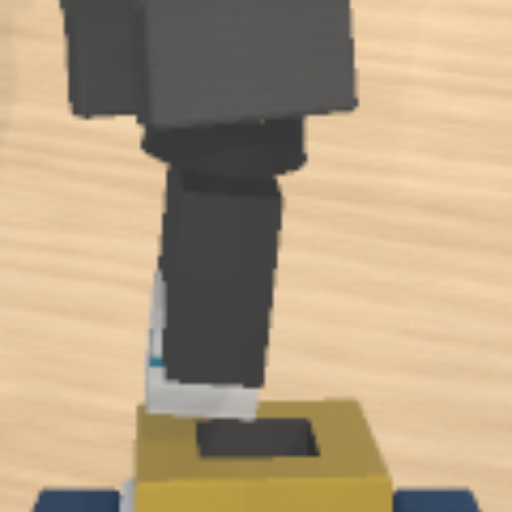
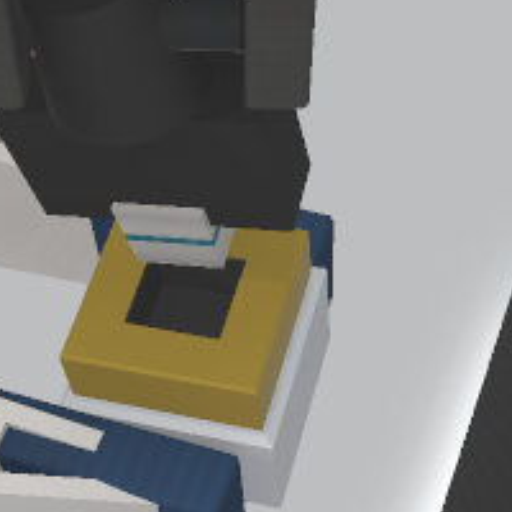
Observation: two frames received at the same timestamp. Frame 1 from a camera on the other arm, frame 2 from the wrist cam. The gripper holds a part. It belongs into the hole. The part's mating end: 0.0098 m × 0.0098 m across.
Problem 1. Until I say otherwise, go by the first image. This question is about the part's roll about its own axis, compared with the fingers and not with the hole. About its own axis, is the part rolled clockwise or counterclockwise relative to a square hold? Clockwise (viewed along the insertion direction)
clockwise
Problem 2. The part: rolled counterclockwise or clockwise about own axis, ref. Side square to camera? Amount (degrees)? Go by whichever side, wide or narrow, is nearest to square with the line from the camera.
counterclockwise, 5°
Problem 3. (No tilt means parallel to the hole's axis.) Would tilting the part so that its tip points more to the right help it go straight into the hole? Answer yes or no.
yes
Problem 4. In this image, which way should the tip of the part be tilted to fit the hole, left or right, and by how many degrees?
Right, 6 degrees
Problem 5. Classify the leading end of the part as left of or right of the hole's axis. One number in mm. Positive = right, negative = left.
-5.3
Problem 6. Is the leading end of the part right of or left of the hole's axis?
left
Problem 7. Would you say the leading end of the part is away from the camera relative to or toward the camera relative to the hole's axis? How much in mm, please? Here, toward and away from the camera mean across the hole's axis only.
toward, 0.5 mm
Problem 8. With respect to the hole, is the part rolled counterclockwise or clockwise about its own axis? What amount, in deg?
counterclockwise, 1°
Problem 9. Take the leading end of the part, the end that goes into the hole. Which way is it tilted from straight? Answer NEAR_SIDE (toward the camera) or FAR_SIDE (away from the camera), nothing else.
FAR_SIDE
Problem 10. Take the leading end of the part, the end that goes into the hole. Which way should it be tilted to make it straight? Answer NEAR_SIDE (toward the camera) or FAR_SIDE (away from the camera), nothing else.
NEAR_SIDE
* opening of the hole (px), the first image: (255, 437)
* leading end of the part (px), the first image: (198, 394)
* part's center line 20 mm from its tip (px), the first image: (220, 185)
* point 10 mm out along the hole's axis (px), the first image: (256, 330)
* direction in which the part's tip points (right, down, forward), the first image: [-0.10, 0.98, 0.14]
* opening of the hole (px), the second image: (185, 290)
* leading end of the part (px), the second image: (192, 228)
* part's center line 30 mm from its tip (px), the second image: (105, 27)
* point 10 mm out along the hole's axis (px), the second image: (173, 232)
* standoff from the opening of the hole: 4.1 mm
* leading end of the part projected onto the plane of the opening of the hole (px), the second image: (197, 252)
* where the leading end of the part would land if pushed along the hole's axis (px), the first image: (198, 439)
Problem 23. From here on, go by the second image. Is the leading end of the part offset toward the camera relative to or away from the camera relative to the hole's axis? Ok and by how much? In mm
away, 4.9 mm
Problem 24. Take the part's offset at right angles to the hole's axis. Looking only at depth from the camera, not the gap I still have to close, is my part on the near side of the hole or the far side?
It's on the far side.
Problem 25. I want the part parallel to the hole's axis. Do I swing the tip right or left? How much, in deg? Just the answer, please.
left, 8°
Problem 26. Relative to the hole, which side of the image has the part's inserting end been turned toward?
Right
